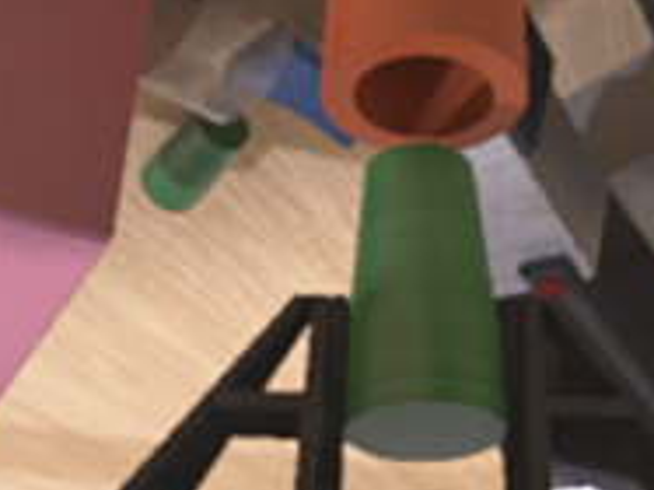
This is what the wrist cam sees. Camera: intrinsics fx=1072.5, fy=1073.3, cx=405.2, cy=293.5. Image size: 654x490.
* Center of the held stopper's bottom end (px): x=419, y=175
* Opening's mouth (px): x=423, y=99
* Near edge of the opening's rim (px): x=424, y=54
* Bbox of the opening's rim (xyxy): [352, 54, 495, 138]
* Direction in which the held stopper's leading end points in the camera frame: [-0.02, -0.87, 0.49]
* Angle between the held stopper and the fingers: 7°
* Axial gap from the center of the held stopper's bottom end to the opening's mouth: 0.6 cm
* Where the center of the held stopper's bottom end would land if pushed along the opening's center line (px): x=420, y=124
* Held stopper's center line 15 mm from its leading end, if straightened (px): x=415, y=323

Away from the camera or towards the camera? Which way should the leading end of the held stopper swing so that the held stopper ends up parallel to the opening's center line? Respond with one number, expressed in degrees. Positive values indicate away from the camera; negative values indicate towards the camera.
-4

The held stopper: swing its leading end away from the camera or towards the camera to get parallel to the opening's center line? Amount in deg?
4° towards

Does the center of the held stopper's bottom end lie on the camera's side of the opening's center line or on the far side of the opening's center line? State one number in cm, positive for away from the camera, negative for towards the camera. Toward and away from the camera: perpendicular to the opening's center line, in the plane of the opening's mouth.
0.4

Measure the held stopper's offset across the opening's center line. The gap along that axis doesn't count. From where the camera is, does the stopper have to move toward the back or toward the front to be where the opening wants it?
front

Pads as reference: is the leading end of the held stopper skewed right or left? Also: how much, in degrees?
2° left

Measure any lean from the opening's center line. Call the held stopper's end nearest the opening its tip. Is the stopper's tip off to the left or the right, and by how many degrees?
The left, 2°

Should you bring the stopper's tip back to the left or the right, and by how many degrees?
The right, 2°
